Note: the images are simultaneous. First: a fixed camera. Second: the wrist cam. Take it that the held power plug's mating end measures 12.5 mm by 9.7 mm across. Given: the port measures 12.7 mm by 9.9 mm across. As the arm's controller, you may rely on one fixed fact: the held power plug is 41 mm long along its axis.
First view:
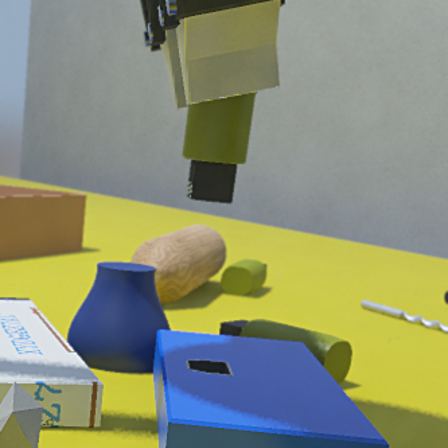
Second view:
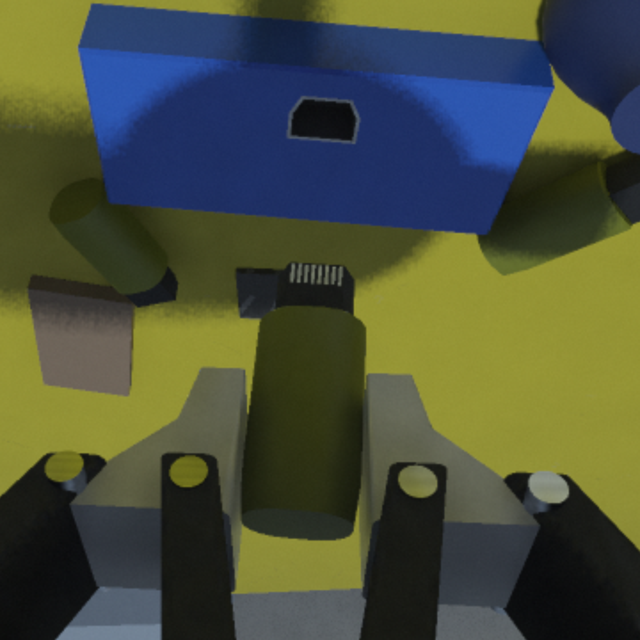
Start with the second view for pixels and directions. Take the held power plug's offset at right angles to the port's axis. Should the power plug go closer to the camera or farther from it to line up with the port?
Farther
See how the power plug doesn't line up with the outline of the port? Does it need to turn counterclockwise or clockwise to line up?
clockwise
